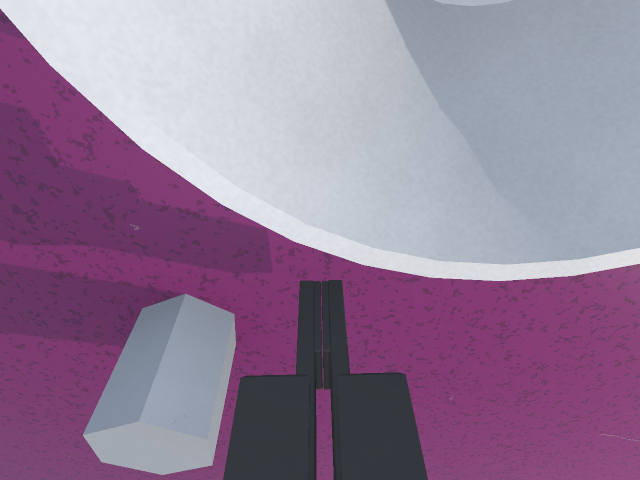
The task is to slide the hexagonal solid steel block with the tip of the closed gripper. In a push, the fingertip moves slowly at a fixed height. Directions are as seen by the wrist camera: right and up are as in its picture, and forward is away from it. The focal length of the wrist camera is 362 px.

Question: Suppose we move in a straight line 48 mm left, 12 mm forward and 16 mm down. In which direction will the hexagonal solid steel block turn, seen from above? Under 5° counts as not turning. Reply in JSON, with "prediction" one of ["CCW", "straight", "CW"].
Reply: {"prediction": "CCW"}
